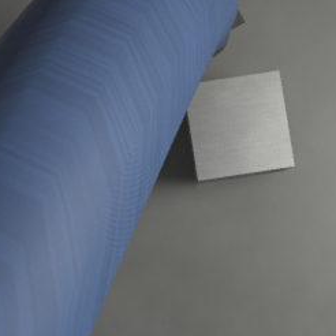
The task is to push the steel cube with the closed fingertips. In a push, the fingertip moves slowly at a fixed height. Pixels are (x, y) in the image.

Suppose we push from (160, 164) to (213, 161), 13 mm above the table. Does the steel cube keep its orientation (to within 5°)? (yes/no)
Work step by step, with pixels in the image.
In the image, it goes mostly right.
The center of mass is at (235, 130).
The push's line passes below the center of mass.
Pushing right, below the center of mass, turns it counterclockwise.
Answer: no
